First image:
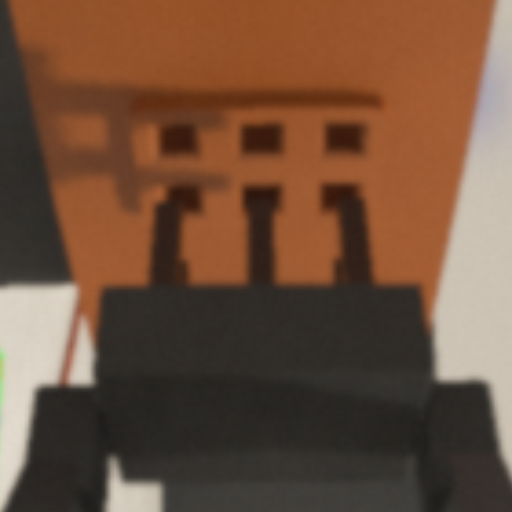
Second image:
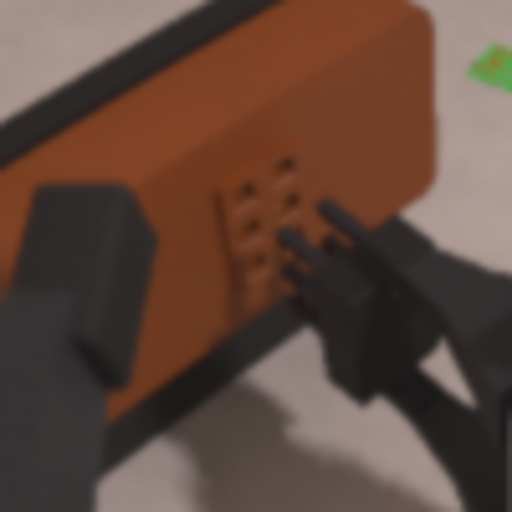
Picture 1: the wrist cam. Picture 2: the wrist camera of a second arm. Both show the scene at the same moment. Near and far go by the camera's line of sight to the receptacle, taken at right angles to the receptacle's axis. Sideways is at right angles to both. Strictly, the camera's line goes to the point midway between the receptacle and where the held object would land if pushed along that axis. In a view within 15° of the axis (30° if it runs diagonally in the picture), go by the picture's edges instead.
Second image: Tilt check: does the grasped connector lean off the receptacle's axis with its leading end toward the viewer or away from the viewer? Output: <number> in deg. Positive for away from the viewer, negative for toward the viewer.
0
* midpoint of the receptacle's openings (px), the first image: (259, 172)
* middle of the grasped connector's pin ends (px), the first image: (260, 238)
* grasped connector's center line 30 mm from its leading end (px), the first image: (262, 426)
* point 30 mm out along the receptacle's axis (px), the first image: (261, 333)
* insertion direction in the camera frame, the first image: [-0.01, -0.84, 0.54]
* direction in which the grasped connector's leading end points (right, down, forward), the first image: [-0.01, -0.84, 0.54]
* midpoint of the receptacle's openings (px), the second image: (270, 220)
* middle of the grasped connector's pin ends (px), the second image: (306, 254)
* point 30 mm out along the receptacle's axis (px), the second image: (354, 288)
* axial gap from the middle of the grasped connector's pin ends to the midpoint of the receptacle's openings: 14.4 mm
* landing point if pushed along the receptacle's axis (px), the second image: (267, 222)
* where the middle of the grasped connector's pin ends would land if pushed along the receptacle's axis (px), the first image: (259, 167)
